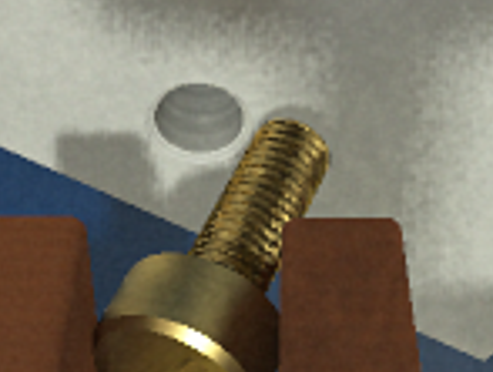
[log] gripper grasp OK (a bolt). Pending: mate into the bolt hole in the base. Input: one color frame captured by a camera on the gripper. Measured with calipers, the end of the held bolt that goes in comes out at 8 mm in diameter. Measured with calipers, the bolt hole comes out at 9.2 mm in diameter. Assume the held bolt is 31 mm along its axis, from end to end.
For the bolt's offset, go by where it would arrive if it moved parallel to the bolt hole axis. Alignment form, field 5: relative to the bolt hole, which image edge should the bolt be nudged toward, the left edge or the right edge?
Left edge

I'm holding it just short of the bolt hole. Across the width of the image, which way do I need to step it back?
To the left.

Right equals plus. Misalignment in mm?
9 mm

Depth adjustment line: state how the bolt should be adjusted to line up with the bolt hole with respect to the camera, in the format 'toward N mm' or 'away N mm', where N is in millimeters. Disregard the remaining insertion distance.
away 3 mm

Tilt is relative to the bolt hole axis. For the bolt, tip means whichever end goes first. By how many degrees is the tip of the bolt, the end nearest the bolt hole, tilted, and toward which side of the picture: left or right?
20° to the right

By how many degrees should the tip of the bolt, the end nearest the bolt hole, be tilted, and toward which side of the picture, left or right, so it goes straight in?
20° to the left

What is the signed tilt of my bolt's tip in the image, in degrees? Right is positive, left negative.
20°
